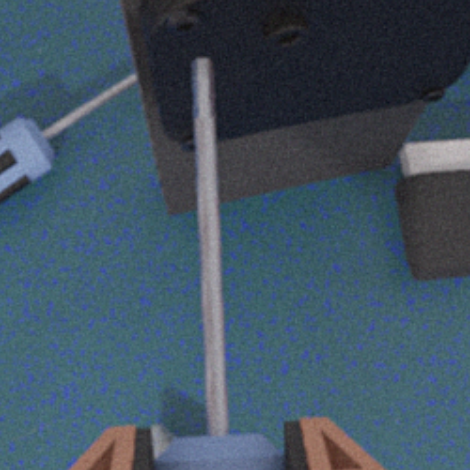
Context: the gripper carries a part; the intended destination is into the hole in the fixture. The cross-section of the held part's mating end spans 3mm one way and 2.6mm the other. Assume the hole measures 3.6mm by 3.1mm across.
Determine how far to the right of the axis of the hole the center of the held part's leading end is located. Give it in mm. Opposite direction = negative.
-13.5
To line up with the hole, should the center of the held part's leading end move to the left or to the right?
Right
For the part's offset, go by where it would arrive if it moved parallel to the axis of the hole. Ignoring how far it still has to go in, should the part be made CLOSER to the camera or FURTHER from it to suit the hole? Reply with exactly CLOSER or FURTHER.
FURTHER
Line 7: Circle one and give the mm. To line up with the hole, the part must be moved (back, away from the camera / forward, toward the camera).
Back, away from the camera, 4.5 mm
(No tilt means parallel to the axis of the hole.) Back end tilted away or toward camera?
toward
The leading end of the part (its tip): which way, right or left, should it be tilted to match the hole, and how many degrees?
Left, 12°
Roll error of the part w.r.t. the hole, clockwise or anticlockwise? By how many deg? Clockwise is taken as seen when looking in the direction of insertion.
Unclear from this view: somewhere between 11° clockwise and 32° anticlockwise. A closer look or another angle would help.
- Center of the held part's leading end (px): (202, 61)
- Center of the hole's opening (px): (289, 39)
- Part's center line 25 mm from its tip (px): (208, 217)
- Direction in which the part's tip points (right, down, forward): [-0.05, -1.00, 0.01]
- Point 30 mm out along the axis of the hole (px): (343, 216)
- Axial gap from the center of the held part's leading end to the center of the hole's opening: 1.7 mm
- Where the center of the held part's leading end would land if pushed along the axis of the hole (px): (199, 51)
